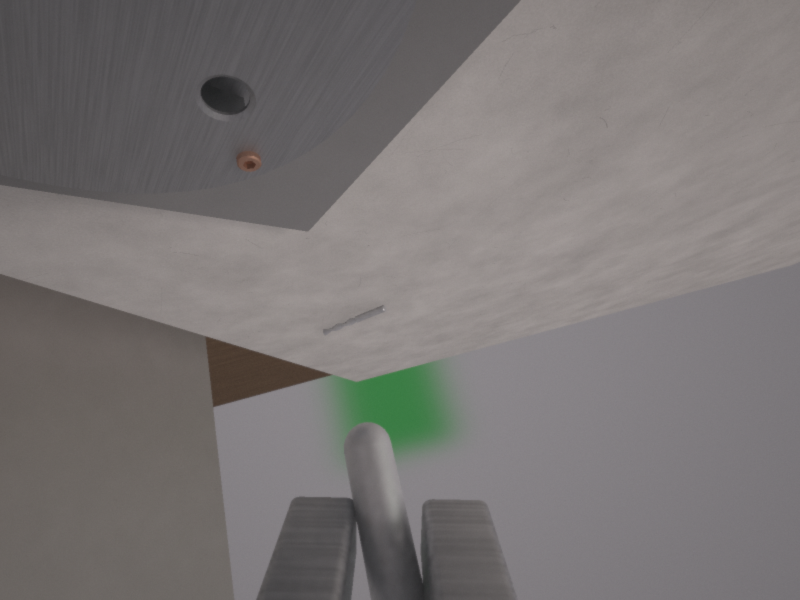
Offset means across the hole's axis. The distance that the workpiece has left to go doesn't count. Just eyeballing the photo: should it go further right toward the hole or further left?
It should go further left.
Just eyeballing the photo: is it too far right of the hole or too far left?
It's too far right.
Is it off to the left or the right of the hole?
right
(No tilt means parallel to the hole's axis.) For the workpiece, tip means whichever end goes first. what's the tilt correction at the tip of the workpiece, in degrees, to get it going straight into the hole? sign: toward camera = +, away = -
+4°
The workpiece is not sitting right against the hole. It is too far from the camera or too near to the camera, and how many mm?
Too far from the camera, by 16.1 mm.
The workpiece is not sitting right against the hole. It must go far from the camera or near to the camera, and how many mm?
Near to the camera, by 16.1 mm.
